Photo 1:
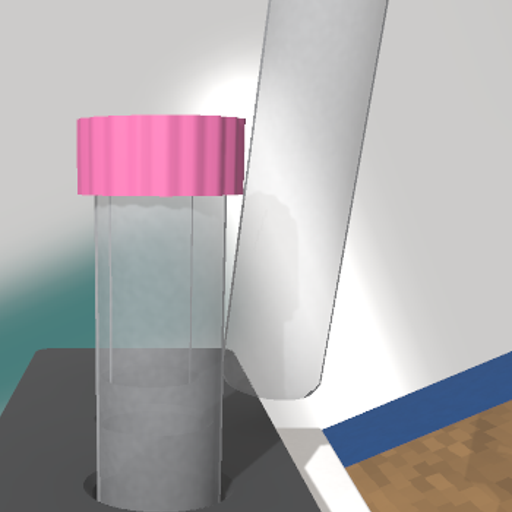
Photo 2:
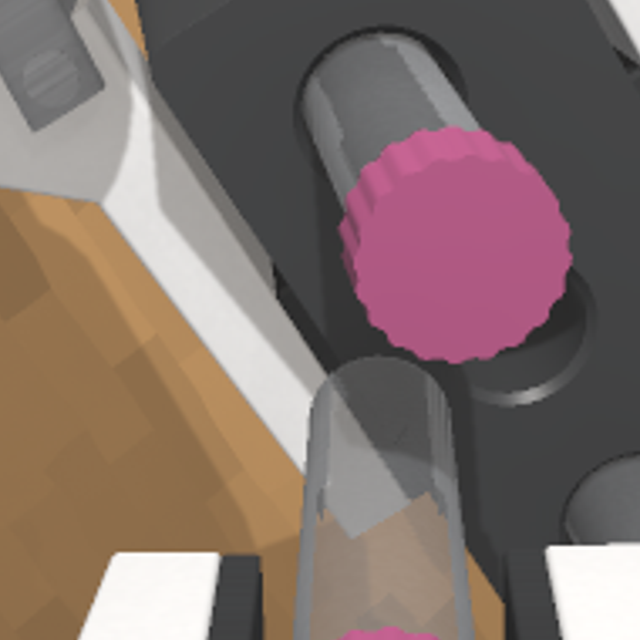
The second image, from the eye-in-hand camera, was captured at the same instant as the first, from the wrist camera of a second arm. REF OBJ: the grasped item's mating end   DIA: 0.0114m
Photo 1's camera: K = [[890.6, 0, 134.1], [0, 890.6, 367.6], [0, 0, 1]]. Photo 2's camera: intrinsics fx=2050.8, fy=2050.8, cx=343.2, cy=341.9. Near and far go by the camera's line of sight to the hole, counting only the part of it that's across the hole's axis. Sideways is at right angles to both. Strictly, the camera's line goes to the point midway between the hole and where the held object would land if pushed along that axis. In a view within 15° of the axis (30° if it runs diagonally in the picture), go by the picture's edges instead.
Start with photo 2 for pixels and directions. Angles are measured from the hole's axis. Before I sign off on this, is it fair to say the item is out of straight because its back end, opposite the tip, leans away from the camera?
No
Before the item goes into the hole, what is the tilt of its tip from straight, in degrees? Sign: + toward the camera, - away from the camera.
-8°
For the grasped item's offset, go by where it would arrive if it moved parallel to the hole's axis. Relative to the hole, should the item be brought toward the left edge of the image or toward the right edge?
It should be brought toward the right edge.
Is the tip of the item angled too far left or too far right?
Too far right
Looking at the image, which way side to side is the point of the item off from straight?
Right
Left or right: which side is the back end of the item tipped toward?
Left
